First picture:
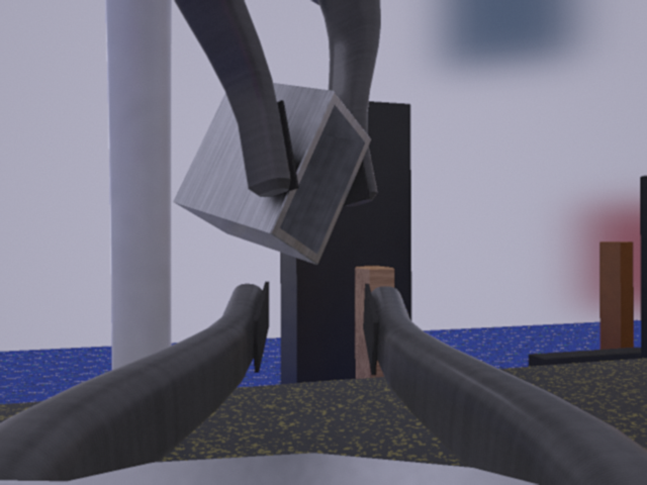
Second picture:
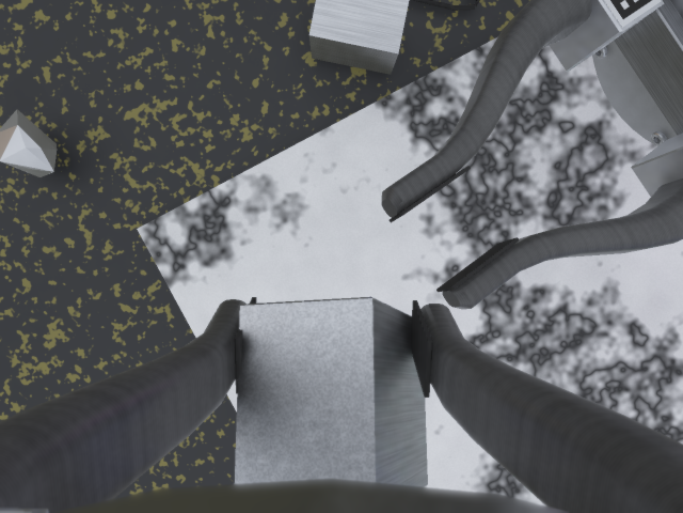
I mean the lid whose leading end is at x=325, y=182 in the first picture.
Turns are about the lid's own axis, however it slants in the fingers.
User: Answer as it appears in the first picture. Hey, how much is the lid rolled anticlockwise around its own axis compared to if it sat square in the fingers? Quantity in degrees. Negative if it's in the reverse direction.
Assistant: -20
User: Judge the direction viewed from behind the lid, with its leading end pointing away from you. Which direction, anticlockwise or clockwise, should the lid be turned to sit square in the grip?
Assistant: clockwise
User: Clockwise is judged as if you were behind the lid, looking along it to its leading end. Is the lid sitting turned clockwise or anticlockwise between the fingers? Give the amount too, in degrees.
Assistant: anticlockwise, 20°
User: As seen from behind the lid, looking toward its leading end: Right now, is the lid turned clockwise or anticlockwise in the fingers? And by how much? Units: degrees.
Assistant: anticlockwise, 20°
